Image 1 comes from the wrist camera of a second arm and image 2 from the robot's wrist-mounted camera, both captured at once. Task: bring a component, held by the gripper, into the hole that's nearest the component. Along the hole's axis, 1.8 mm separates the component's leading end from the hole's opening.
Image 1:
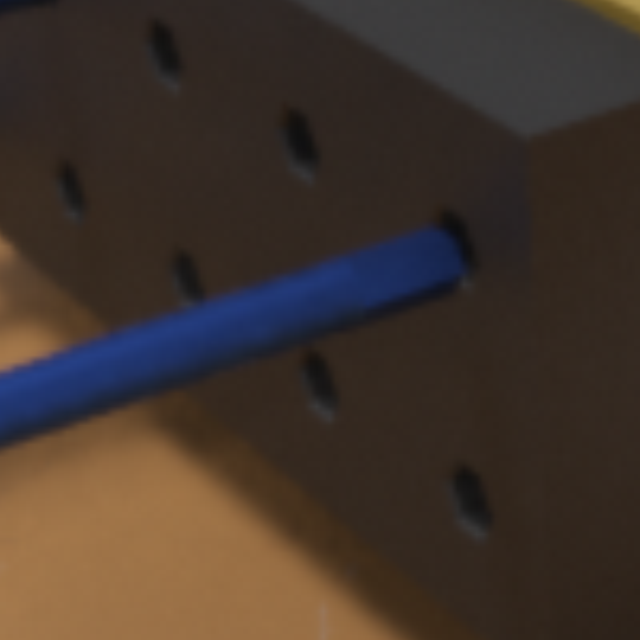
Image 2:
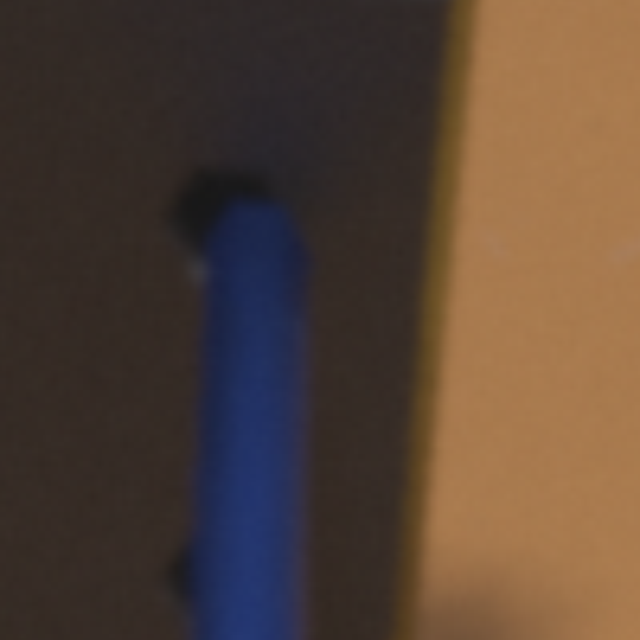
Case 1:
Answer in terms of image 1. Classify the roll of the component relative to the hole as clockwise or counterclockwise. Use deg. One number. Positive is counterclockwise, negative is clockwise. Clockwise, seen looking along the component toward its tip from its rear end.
0
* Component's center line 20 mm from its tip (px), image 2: [251, 454]
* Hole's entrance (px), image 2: [227, 225]
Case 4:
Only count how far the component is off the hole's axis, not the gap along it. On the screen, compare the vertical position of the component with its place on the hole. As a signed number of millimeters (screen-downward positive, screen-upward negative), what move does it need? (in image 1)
-1 mm
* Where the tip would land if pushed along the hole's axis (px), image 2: [260, 226]
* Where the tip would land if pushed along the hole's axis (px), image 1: [465, 252]
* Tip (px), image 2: [258, 244]
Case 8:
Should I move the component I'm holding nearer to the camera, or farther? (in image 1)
I should move it farther.
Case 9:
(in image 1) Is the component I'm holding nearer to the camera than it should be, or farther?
It's nearer than it should be.
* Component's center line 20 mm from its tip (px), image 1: [239, 329]
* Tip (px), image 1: [447, 259]
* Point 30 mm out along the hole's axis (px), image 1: [131, 359]
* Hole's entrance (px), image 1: [453, 246]
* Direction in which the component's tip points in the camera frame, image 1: [0.83, -0.26, 0.49]
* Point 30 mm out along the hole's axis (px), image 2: [189, 564]
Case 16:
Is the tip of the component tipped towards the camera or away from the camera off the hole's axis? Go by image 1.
Away
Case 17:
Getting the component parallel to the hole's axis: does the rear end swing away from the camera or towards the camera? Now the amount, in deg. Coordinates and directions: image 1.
3 degrees away
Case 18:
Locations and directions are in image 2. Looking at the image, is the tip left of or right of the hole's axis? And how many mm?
2 mm right
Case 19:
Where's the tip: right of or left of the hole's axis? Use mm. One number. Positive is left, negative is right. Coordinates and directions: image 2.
-2
